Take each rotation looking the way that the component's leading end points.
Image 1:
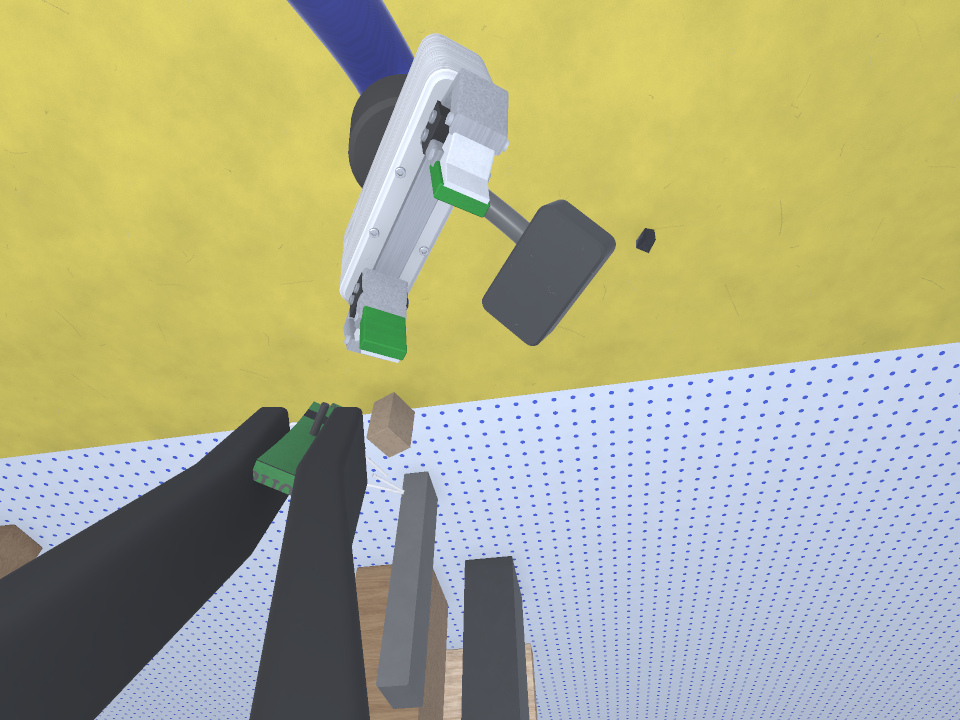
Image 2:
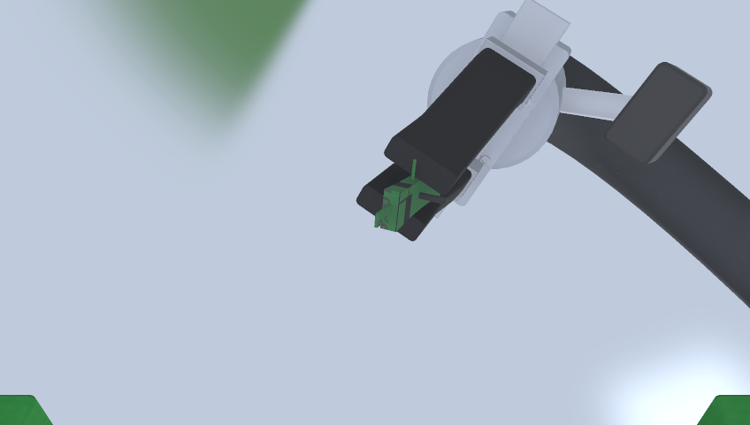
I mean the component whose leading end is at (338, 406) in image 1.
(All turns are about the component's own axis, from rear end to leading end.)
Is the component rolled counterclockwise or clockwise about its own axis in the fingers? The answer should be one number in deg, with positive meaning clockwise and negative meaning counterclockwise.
25
